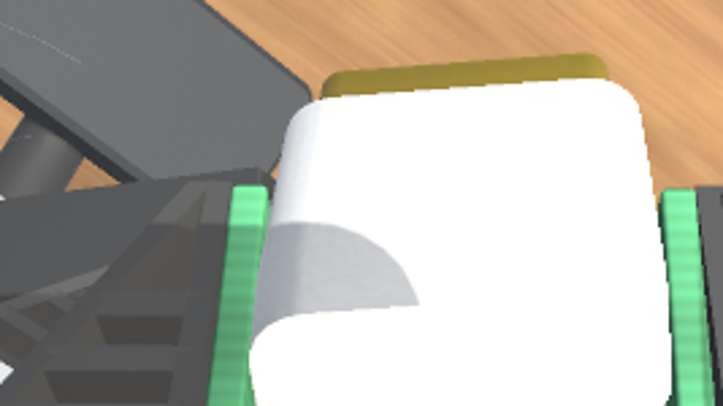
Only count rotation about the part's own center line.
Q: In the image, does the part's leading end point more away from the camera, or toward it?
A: away
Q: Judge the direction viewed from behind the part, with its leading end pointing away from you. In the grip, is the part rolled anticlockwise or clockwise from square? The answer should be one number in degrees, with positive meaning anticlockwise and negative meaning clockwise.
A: 6
